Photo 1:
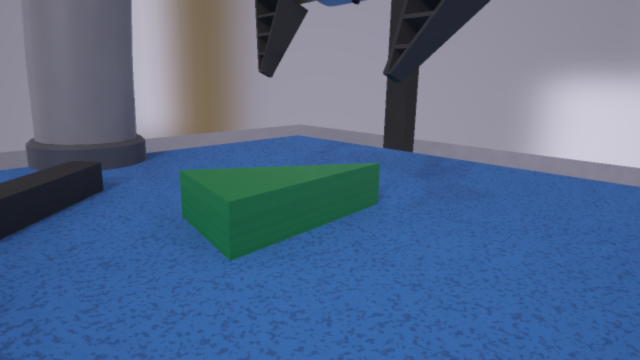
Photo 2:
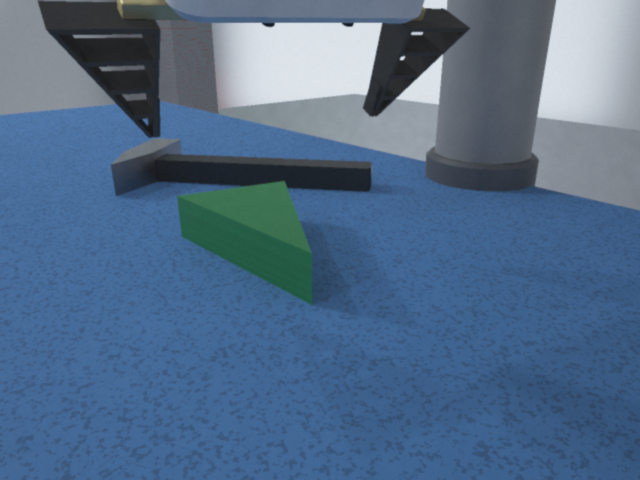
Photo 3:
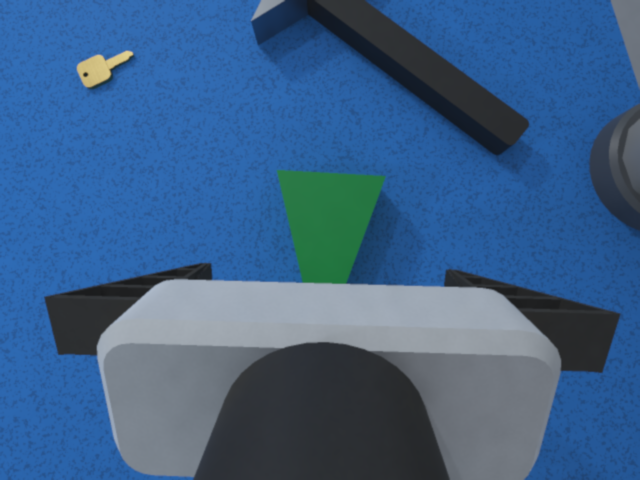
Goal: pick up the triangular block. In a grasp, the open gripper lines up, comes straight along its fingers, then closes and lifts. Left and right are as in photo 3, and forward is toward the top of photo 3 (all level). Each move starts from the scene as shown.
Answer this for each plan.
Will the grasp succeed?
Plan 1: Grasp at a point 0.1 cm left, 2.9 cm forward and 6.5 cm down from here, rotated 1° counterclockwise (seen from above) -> Yes.
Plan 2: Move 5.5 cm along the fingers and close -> No.
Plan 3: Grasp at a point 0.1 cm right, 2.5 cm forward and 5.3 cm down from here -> Yes.
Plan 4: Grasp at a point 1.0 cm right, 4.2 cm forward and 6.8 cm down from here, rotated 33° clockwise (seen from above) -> Yes.
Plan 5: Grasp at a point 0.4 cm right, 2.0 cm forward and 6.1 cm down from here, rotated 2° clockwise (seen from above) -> Yes.
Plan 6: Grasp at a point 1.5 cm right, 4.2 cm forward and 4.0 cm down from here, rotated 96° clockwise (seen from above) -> No.
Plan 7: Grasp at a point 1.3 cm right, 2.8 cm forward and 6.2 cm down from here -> Yes.
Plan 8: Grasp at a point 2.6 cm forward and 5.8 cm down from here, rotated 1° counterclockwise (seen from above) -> Yes.
